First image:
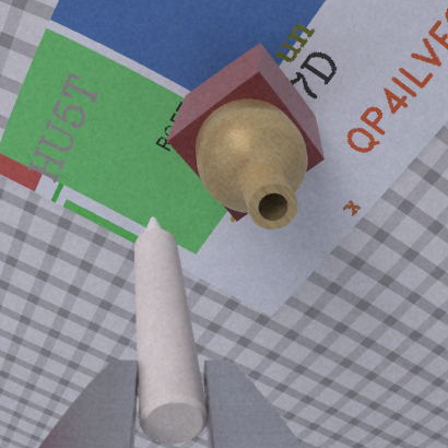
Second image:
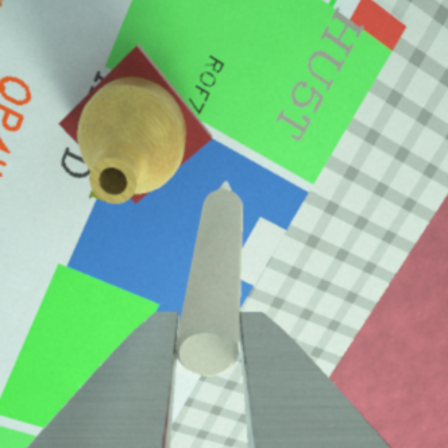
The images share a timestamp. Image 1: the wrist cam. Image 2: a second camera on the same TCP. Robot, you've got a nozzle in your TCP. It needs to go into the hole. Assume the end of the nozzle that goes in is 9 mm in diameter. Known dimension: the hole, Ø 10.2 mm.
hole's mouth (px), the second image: [113, 181]
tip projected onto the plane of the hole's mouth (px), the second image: [225, 176]
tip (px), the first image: [152, 219]
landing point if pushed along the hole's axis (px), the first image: [153, 210]
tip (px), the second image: [225, 184]
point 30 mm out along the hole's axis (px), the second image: [97, 214]
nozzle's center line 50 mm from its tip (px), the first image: [161, 298]
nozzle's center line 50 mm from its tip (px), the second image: [218, 250]
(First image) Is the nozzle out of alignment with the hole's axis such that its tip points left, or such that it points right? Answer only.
left
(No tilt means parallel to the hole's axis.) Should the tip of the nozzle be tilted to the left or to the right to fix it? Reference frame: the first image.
The tip should be tilted to the right.
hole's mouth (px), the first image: [273, 207]
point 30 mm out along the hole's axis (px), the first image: [289, 246]
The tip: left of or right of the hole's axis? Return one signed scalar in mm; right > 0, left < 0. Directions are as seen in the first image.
-40
